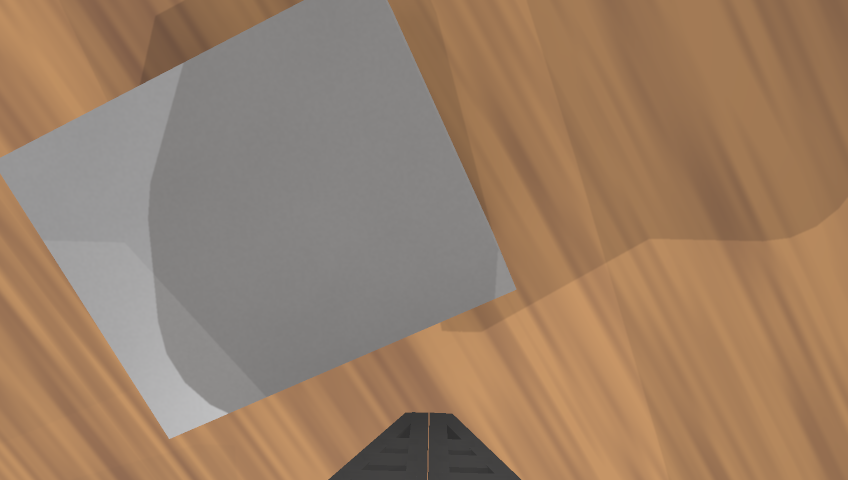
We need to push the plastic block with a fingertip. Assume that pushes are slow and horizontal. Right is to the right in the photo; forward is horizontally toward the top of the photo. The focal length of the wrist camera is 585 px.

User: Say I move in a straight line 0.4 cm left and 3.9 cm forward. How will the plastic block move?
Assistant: It slides, and turns counterclockwise by about 20° (seen from above).

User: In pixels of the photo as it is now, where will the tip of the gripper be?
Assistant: (406, 250)

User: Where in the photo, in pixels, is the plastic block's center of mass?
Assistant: (290, 203)
